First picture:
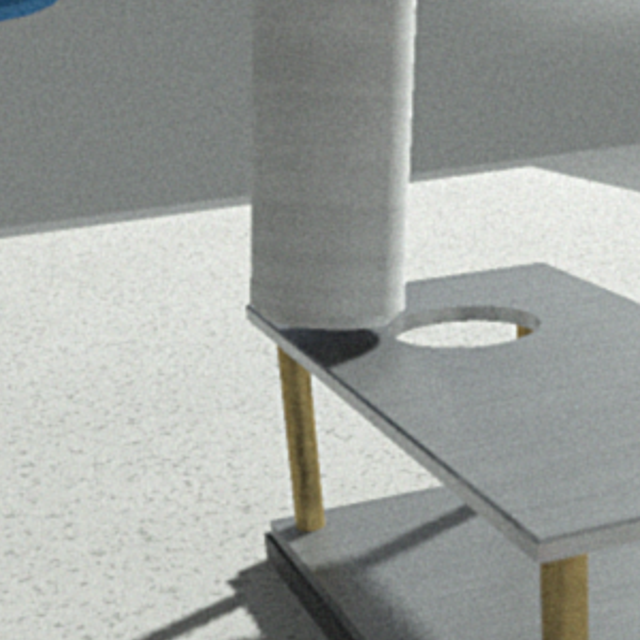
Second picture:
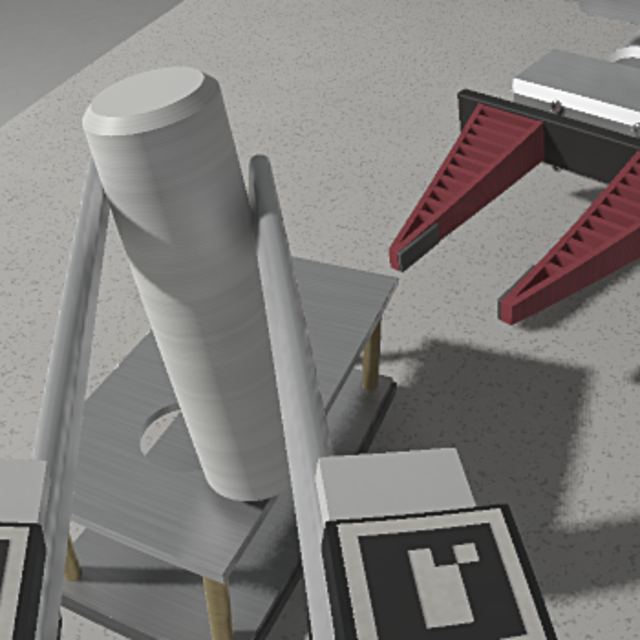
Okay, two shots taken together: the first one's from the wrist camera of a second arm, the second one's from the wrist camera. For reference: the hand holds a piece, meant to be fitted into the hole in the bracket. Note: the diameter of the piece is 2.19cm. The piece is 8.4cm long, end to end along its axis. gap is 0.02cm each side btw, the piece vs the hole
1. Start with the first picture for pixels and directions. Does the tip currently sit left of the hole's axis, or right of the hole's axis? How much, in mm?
left, 20 mm
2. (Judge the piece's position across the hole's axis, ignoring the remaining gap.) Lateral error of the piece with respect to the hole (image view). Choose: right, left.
Left
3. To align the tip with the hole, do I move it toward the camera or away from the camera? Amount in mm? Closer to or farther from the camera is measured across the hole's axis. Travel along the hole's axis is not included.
away, 2 mm
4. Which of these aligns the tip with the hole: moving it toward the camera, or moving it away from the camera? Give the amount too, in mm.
away, 2 mm
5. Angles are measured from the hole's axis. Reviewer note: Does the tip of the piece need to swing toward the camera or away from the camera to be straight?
The tip needs to swing 6.3° away from the camera.
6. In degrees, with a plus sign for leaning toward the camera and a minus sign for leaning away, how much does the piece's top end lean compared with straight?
-6.3°
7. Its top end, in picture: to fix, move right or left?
left
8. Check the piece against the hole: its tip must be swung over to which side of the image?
Right
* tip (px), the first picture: [327, 319]
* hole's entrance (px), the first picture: [464, 325]
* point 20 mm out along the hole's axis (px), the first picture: [457, 187]
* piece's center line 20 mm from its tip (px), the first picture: [330, 175]
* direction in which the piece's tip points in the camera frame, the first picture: [-0.06, 0.95, 0.29]
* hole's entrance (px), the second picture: [188, 434]
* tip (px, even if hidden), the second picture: [258, 466]
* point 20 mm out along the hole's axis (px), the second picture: [179, 368]
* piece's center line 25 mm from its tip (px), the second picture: [232, 380]
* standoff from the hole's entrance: 3 mm
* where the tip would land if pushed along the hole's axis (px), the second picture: [259, 475]
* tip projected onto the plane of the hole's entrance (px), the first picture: [328, 337]
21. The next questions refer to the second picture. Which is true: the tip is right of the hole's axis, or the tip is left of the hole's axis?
right
